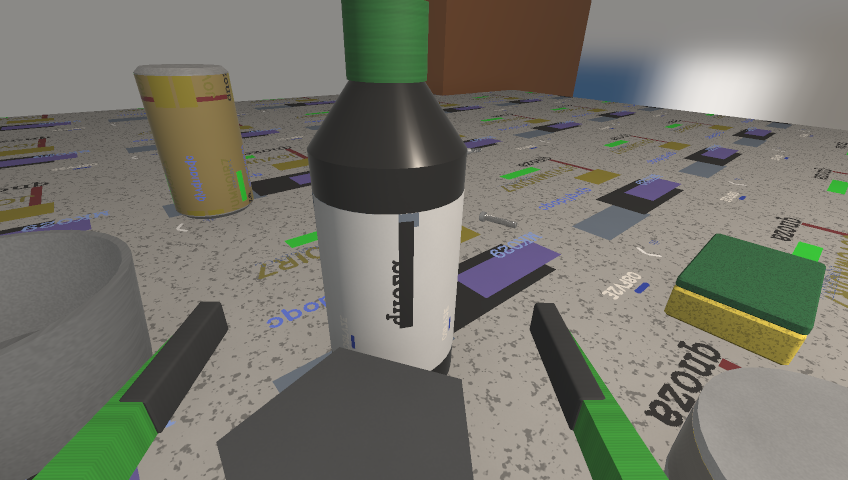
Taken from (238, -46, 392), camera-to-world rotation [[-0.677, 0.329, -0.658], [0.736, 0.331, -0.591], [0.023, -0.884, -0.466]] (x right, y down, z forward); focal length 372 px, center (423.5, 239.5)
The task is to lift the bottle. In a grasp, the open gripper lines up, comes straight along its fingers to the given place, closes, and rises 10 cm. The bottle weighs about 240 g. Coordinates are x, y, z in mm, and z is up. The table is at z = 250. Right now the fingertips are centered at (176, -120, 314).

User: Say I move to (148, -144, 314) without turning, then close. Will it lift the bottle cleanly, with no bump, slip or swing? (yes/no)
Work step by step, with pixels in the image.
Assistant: Open fingertips: (271, 257) and (512, 259)
Their height above the table: 64 mm
Way in: clear.
The fingers overlap it by 21 mm from their tips.
Width at the pads: 55 mm
Once gripped, the pads press on it about 20° from head-on.
Weight: about 240 g
Center of mass: (390, 247)
The pads can hold that.
Answer: yes
